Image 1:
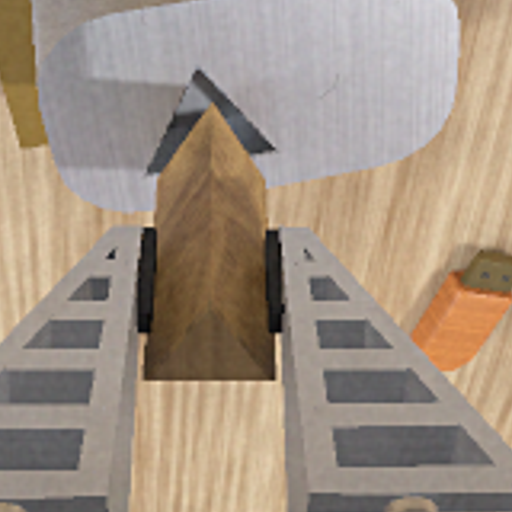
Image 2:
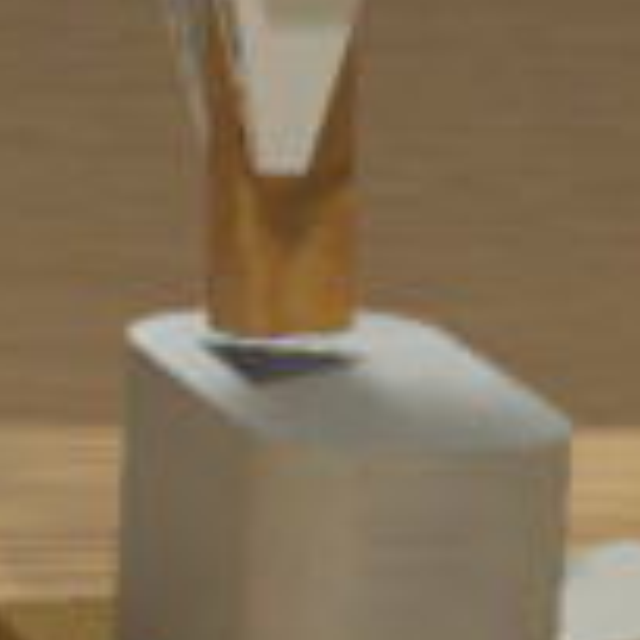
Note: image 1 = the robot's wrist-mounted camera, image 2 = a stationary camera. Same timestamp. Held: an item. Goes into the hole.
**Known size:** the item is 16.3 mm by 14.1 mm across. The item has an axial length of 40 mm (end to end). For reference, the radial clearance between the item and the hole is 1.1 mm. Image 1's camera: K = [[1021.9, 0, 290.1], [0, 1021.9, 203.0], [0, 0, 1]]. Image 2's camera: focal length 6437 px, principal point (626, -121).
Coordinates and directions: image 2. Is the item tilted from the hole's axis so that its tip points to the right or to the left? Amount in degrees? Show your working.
Tip at (266, 334)
10 mm back along its center line: (266, 239)
If it were straight, that would be at (271, 242)
The difference has a component of 5.0 px to the left
At about 9.52 px/mm, that's 5.0 / 9.52 = 0.5 mm
Its back end leans asin(0.5 / 10) = 3° that way, so its tip points to the right
=> 3° right

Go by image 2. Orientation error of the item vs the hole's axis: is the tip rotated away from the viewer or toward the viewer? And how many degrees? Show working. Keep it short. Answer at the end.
If it were straight, the item would be seen about 77° from end-on
It's seen about 86° from end-on
Its back end leans 86 - 77 = 9° away from the viewer, so its tip points toward the viewer
=> 9° toward

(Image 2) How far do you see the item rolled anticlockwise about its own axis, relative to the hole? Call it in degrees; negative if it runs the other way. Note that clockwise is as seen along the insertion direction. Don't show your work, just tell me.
-7

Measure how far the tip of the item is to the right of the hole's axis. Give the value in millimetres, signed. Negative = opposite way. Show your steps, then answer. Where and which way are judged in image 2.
Tip at (266, 334), hole at (277, 360)
Gap along the axis ≈ 2.9 mm
Pushed straight in, it lands at (264, 361)
Its miss has a component of 12.7 px to the left
Scale that way ≈ 9.5 px/mm
Offset = 12.7 / 9.5 = 1.3 mm
=> -1.3
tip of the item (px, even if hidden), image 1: (211, 152)
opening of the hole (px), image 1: (207, 133)
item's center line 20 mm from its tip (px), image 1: (211, 245)
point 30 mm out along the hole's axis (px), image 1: (246, 271)
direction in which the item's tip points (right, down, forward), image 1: [-0.05, -0.65, 0.76]
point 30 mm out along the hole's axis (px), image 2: (293, 81)
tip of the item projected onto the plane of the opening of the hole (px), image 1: (208, 141)

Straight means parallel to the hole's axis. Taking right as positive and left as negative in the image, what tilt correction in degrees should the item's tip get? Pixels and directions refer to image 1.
-10°

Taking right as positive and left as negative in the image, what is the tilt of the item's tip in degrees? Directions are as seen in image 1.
10°
